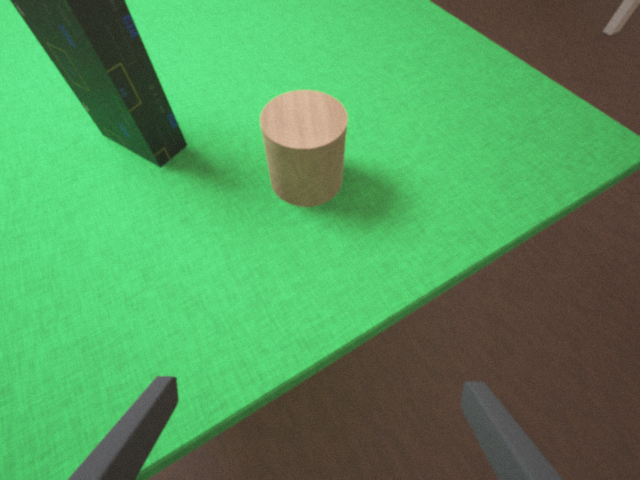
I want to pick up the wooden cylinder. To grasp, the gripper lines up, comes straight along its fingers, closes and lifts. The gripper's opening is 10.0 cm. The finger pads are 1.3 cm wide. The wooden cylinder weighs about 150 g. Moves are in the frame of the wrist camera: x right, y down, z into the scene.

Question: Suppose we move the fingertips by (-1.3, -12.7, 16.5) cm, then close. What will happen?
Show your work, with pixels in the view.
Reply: Open fingertips: (244, 150) and (364, 152)
Their height above the table: 4.4 cm
Way in: clear.
The fingers overlap it by 3.6 cm from their tips.
Width at the pads: 6.6 cm
Once gripped, the pads press on it about 10° from head-on.
Weight: about 150 g
Center of mass: (305, 150)
The pads can hold that.
Answer: It's held firmly, and lifts cleanly.

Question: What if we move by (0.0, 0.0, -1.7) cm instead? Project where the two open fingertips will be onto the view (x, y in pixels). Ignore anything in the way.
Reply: (154, 413) and (485, 419)

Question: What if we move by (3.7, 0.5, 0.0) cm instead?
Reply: (284, 403) and (569, 408)
